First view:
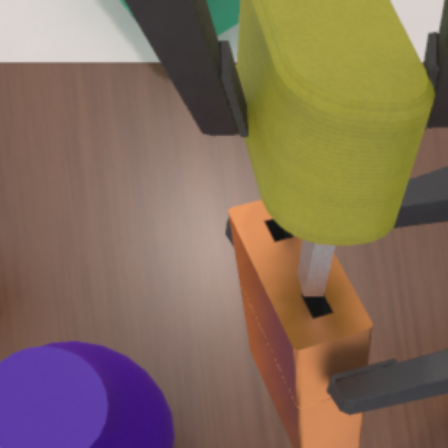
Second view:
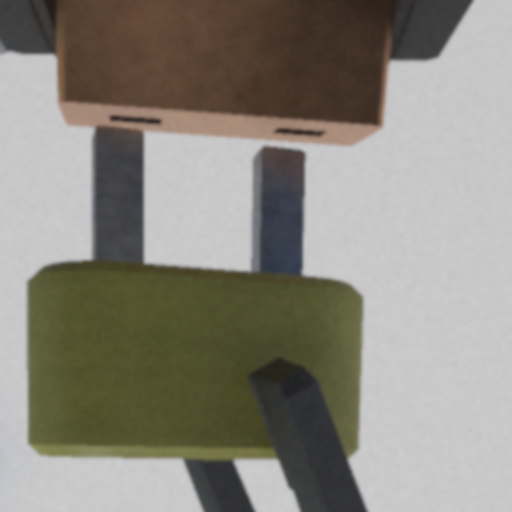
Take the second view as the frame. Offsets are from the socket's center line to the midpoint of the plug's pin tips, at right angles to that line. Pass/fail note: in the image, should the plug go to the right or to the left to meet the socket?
To the right

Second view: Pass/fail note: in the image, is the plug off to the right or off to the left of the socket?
Off to the left

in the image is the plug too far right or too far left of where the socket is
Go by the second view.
too far left

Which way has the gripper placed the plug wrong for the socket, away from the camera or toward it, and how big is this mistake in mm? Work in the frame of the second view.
Toward the camera, 1.3 mm.

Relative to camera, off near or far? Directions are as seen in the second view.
Near

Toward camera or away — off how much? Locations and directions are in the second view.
1.3 mm toward the camera.

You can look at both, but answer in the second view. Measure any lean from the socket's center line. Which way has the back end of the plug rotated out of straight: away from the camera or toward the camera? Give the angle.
Toward the camera, 11°

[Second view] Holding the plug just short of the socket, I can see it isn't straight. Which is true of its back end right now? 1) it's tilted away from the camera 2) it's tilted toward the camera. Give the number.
2

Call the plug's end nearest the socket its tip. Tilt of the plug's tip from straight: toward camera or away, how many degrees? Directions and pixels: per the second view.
Away, 11°

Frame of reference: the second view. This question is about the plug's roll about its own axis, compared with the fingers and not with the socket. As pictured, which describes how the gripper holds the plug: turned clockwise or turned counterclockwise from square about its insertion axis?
It's held turned counterclockwise from square.

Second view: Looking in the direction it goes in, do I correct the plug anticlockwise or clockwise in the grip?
clockwise

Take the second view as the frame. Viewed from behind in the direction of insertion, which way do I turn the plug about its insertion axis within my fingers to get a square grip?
Clockwise

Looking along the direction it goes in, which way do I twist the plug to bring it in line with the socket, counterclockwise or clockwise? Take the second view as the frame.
Twist it 9° counterclockwise.

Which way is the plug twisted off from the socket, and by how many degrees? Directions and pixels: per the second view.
Clockwise, 9°
